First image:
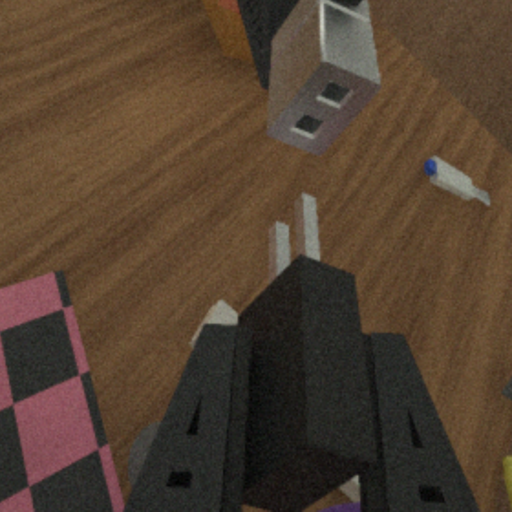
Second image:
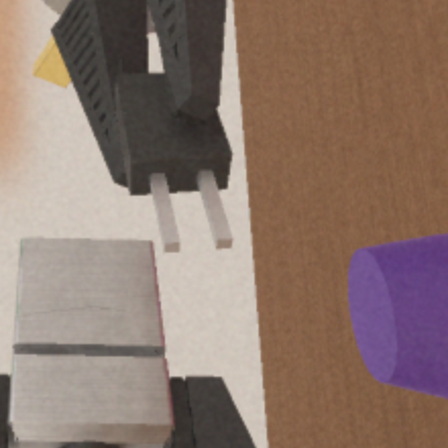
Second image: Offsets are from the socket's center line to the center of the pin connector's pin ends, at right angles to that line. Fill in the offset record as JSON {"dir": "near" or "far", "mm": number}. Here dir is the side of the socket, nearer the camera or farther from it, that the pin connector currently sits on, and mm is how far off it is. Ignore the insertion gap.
{"dir": "far", "mm": 7.0}
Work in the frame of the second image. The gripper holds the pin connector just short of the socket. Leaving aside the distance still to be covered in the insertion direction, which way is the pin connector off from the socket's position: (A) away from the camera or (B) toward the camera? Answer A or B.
A
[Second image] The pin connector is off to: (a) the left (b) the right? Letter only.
b
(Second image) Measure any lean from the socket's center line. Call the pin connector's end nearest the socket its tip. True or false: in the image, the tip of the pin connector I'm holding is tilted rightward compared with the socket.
True
